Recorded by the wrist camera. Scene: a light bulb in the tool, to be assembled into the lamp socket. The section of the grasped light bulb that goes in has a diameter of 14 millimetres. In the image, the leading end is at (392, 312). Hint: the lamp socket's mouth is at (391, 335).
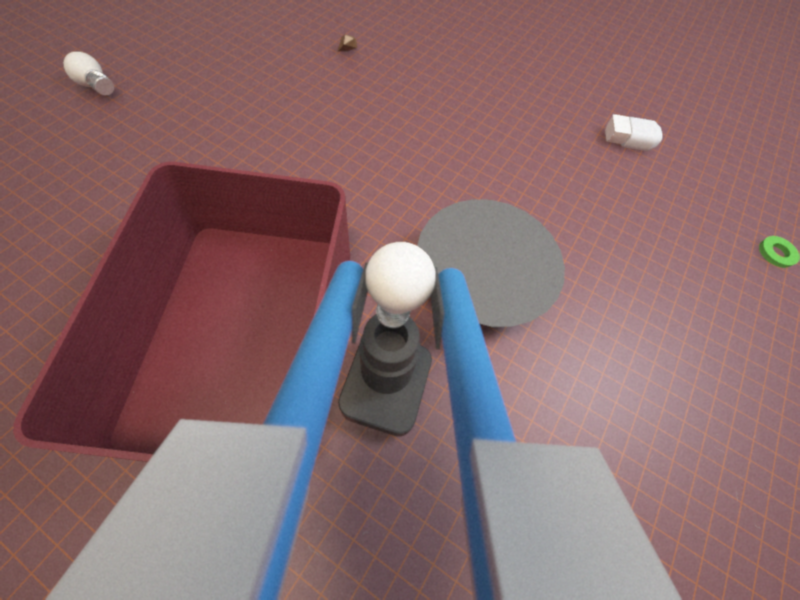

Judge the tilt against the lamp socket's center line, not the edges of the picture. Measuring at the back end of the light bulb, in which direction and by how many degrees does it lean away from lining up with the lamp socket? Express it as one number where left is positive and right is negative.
-2°

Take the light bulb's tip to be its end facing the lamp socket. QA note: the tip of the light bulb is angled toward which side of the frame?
Left

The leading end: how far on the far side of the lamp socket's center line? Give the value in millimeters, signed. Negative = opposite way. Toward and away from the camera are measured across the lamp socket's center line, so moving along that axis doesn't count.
5.3

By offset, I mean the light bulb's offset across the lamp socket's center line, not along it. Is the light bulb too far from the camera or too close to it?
Too far from the camera, by 5.3 mm.
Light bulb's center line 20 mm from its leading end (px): (397, 289)
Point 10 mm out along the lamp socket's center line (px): (392, 326)
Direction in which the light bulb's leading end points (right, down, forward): [-0.11, 0.44, 0.89]
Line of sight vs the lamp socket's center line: 21°
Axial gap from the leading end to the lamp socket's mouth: 12.1 mm
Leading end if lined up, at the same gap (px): (392, 324)
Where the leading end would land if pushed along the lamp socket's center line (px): (391, 324)
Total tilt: 2°
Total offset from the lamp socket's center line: 5.3 mm
